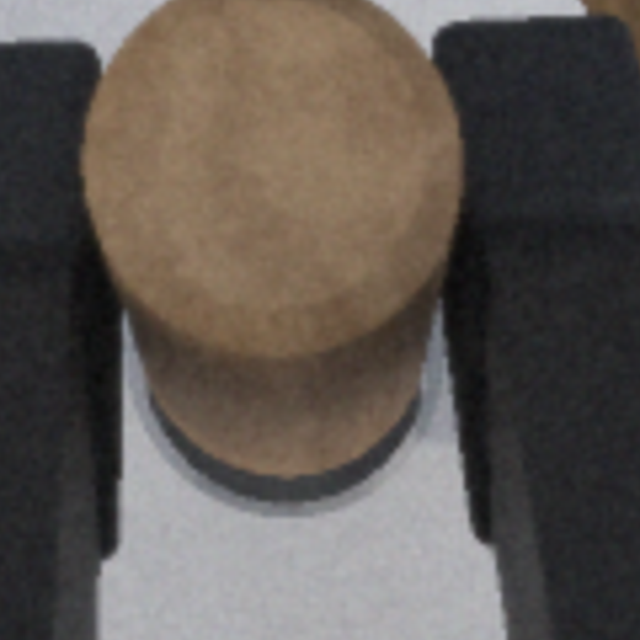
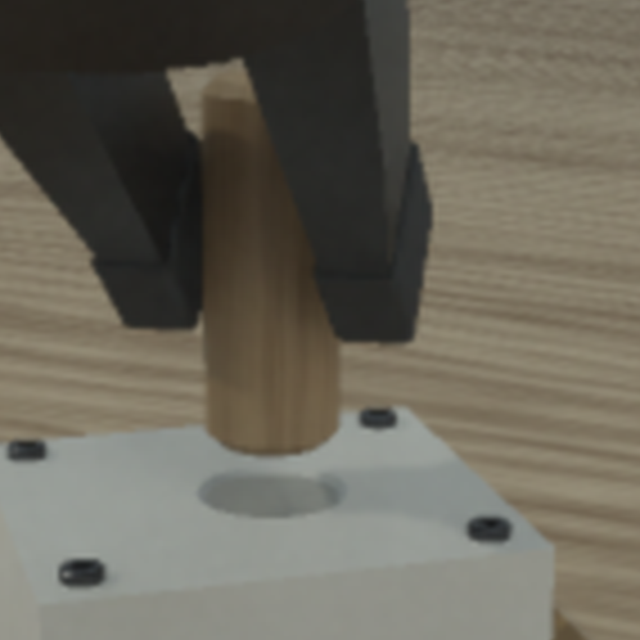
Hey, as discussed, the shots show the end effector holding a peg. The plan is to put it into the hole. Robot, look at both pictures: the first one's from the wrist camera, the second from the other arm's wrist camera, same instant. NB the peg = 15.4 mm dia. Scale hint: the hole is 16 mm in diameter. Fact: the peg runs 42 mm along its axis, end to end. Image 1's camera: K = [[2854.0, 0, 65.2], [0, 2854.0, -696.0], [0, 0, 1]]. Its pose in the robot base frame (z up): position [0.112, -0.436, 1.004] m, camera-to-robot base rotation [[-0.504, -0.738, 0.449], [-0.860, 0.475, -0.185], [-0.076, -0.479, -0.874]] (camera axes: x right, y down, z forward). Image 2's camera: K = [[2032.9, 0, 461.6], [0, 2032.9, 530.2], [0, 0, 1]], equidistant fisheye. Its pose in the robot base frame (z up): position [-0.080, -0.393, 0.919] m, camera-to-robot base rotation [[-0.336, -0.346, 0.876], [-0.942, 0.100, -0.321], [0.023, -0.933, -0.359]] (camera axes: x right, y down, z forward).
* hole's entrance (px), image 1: (283, 345)
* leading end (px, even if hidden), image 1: (282, 324)
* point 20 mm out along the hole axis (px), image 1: (279, 279)
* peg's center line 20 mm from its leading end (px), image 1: (277, 252)
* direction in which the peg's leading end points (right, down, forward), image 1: [0.08, 0.48, 0.87]
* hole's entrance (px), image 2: (272, 491)
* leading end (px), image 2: (272, 439)
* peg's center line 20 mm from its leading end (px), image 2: (271, 270)
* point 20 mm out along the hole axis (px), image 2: (271, 324)
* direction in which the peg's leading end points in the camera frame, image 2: [-0.02, 0.93, 0.36]
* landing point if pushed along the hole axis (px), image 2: (272, 490)
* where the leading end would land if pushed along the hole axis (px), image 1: (283, 343)
